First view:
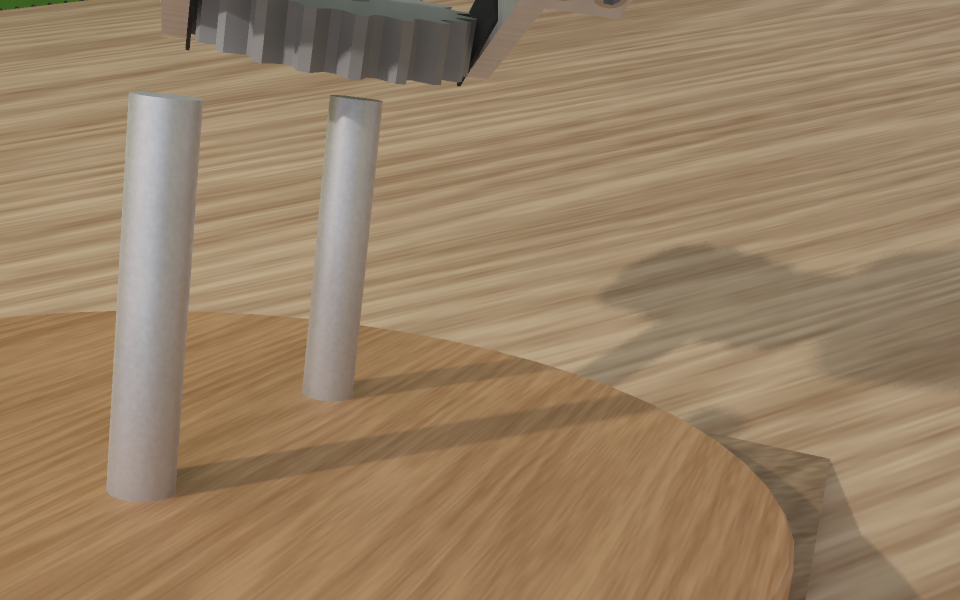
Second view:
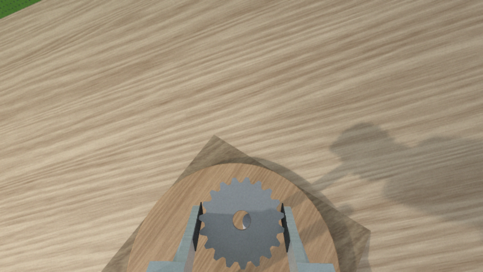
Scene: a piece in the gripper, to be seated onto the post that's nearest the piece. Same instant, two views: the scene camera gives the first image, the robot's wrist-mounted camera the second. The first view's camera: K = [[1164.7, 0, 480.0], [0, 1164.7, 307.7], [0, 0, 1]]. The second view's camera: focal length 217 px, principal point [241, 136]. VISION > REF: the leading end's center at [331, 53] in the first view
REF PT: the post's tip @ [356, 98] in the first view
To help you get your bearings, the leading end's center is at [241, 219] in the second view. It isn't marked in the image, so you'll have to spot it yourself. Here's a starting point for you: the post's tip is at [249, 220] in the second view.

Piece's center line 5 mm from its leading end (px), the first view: [335, 26]
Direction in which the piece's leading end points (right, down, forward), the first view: [-0.17, 0.93, 0.33]
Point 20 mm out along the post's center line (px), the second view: [250, 216]
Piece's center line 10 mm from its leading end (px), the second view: [241, 220]
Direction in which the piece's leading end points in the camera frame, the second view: [0.00, 0.34, 0.94]
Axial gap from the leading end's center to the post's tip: 7.8 mm
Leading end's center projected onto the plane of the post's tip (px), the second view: [241, 221]
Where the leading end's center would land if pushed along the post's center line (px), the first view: [327, 95]
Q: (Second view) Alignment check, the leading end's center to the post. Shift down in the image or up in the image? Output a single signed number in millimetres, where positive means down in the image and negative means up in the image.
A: -0.2
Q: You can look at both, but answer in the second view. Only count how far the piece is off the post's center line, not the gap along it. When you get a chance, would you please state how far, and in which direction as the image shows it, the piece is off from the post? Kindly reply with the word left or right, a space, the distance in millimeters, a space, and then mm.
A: left 5.5 mm
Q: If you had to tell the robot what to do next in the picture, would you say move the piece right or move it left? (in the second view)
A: I'd say move it right.
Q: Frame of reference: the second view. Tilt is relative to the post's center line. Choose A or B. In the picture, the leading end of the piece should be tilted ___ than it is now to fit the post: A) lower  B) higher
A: A
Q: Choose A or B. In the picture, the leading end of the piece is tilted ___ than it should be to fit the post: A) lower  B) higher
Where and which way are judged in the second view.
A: B
